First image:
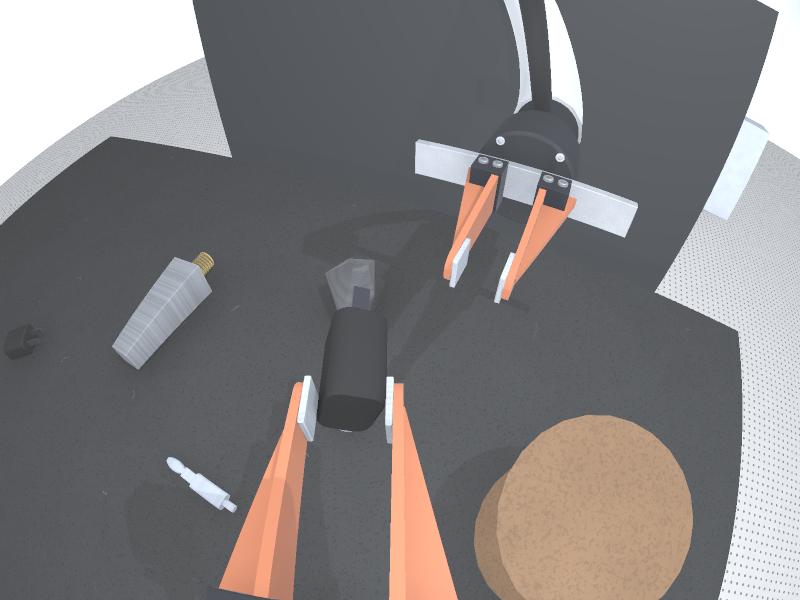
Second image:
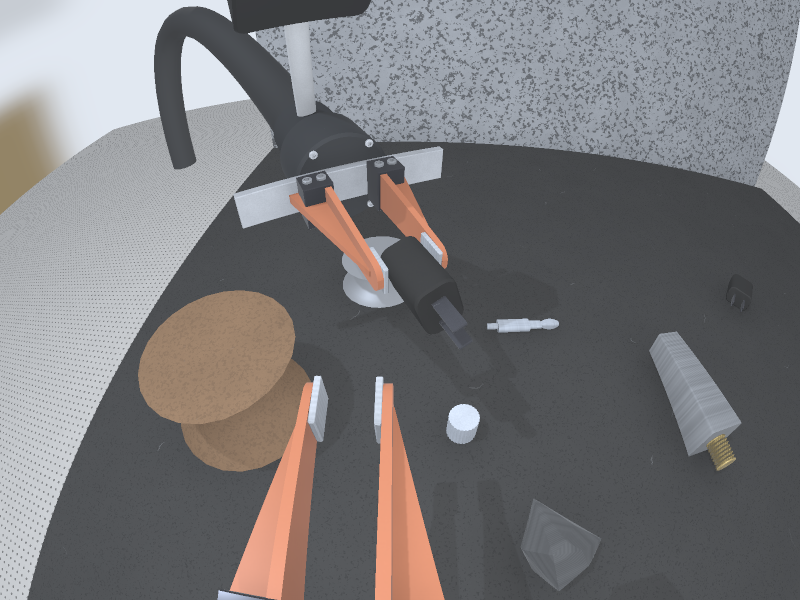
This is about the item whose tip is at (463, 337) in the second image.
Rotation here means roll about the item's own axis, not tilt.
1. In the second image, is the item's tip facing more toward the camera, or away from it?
Toward
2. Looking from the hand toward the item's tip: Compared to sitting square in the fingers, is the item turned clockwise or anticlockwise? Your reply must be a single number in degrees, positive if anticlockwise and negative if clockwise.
-19
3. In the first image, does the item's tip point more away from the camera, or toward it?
Away
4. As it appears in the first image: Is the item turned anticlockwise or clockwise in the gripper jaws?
Clockwise
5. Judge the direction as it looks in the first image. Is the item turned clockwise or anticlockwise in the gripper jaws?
Clockwise
